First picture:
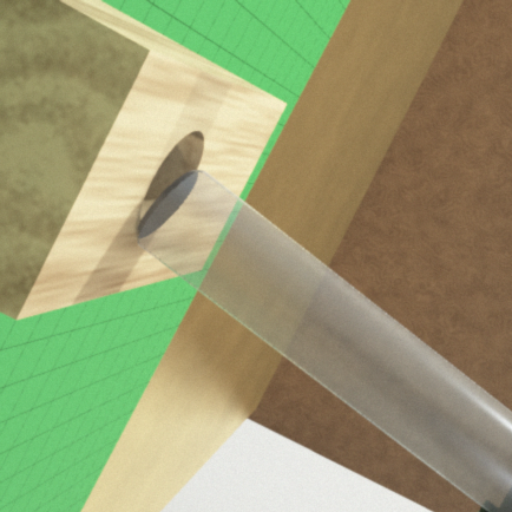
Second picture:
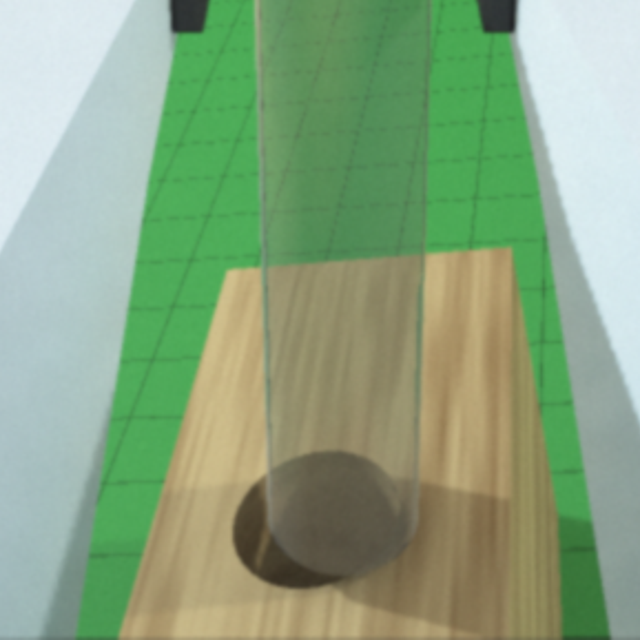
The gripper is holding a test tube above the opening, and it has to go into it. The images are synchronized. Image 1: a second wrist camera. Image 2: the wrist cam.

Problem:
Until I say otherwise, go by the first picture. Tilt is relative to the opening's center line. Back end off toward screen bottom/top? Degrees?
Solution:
Toward screen bottom, 10°
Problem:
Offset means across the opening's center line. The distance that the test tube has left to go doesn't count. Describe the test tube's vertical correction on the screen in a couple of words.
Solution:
Move it up
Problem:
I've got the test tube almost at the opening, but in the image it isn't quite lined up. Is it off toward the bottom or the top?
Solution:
bottom
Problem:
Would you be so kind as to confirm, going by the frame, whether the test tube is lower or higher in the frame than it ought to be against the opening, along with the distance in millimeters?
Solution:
Lower, 3.7 mm
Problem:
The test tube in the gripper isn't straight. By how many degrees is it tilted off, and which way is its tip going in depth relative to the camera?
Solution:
2°, tip toward the camera
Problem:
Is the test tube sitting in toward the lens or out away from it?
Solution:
in
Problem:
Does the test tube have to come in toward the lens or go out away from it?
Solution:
out
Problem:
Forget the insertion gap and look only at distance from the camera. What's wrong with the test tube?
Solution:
Too close to the camera.
